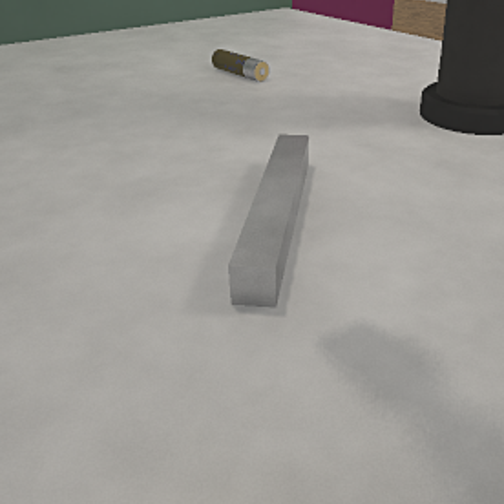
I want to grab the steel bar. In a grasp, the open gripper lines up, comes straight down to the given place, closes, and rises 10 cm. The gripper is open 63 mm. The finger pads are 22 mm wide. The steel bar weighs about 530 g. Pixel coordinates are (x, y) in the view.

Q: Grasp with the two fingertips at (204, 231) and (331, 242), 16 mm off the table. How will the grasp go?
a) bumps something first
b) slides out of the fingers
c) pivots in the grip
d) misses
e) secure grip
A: e
